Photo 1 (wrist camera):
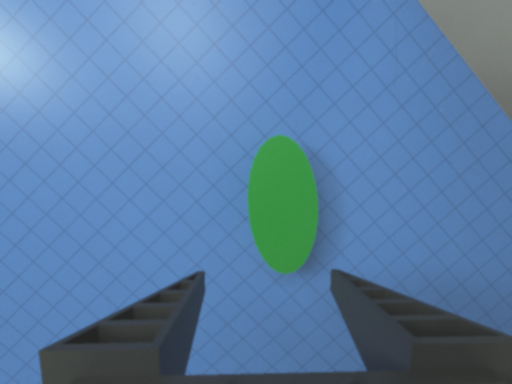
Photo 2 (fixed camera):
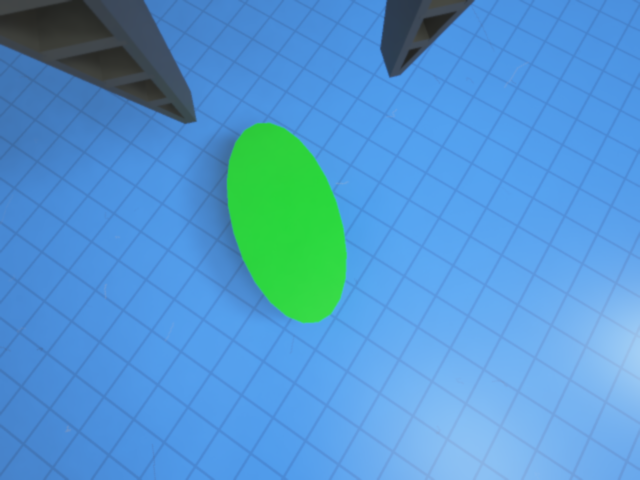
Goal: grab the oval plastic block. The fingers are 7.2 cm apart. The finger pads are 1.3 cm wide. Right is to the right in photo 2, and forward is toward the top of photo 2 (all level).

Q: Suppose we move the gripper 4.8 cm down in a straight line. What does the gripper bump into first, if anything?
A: Nothing
